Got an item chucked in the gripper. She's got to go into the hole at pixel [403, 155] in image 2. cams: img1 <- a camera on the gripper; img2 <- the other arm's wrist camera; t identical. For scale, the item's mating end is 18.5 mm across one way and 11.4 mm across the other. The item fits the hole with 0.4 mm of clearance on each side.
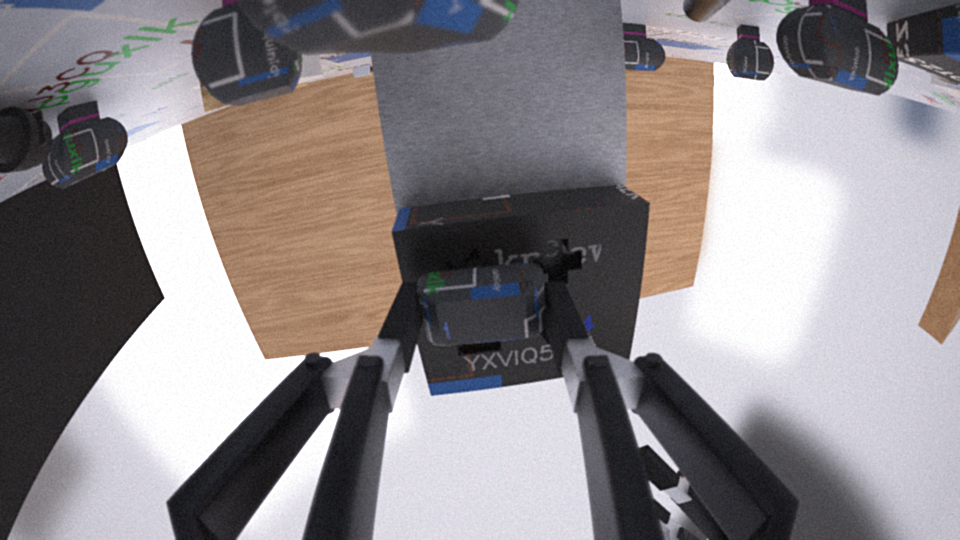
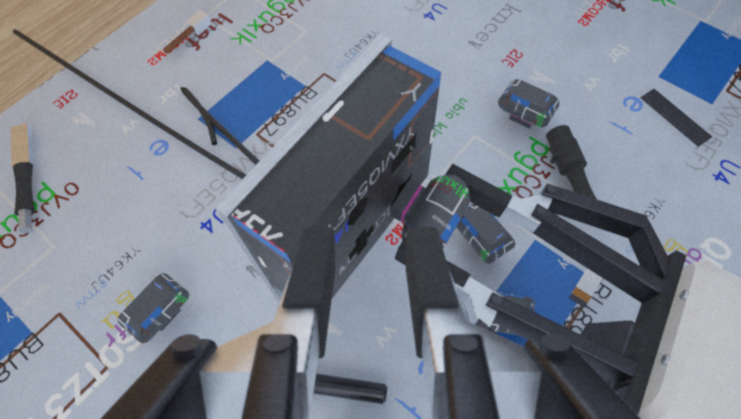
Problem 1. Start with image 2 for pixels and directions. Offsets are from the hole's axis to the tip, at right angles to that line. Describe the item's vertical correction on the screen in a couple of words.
Move it up
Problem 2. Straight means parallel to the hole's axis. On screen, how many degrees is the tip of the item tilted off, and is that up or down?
2°, down
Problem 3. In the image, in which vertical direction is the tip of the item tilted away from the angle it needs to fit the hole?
Down
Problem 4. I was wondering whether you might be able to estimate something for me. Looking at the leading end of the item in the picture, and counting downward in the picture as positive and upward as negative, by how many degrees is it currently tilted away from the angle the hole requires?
+2°
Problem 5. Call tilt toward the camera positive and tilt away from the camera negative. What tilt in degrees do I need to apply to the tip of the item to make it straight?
-7°
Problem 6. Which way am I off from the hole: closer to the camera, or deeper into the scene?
Deeper into the scene.
